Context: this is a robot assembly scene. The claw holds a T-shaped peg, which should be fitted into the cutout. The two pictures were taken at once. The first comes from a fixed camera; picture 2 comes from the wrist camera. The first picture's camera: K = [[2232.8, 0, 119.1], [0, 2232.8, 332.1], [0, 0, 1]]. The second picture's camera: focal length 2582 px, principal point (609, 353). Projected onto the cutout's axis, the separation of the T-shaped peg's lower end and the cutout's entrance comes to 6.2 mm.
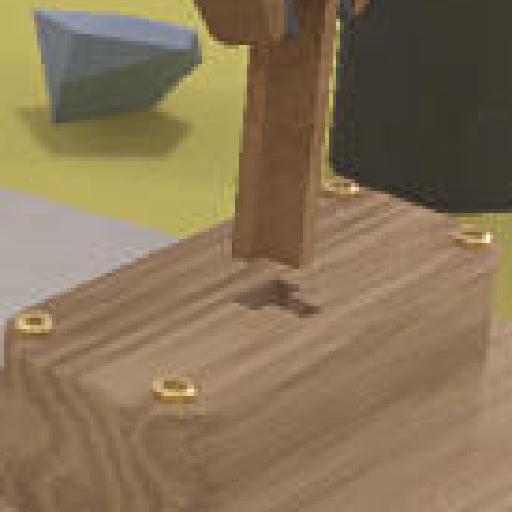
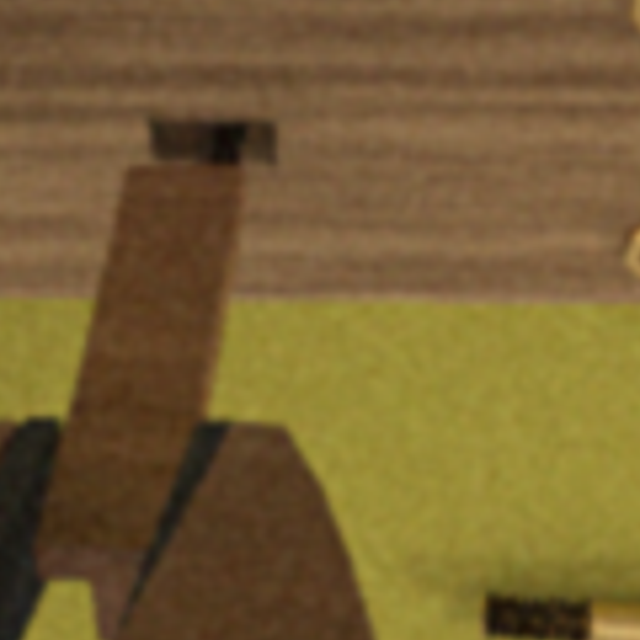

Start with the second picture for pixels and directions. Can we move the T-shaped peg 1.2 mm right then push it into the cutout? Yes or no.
Yes. It's already straight, so go ahead.
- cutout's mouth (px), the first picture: (283, 301)
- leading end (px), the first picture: (278, 257)
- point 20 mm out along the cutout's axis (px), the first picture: (298, 153)
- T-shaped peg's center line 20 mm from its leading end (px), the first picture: (293, 106)
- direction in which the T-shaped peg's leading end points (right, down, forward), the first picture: [-0.06, 0.89, 0.45]
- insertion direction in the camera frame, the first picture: [-0.06, 0.89, 0.45]
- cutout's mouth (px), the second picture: (216, 171)
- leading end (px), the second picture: (191, 212)
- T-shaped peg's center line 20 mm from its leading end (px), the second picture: (154, 391)
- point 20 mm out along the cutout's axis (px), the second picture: (182, 341)
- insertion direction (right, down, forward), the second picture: [0.00, -0.64, 0.77]
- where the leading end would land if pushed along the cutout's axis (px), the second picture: (202, 163)
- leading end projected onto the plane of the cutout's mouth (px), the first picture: (274, 301)
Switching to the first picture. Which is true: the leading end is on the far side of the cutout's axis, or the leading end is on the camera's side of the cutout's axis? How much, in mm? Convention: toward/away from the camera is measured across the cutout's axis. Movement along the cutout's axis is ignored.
0.4 mm to the camera's side
